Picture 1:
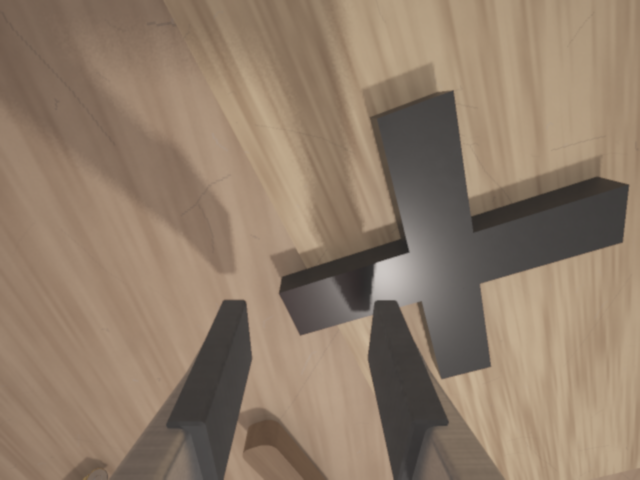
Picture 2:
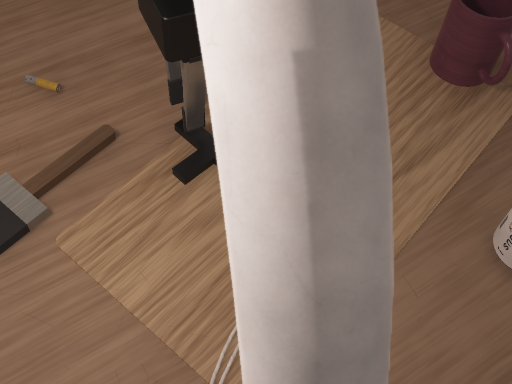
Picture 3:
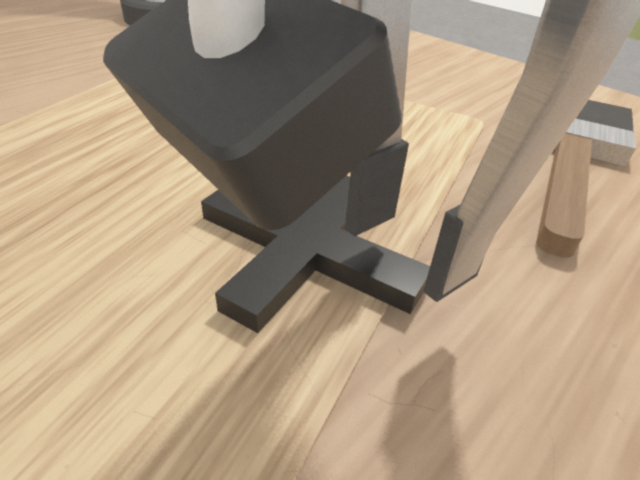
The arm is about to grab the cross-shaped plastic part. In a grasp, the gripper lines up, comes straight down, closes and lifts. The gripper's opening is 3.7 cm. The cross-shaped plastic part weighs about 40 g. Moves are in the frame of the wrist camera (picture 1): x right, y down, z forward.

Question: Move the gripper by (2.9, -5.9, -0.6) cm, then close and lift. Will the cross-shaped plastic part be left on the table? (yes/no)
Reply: no

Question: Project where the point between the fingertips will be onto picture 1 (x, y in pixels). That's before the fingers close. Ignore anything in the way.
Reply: (412, 133)

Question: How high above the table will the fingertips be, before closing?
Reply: 0.6 cm
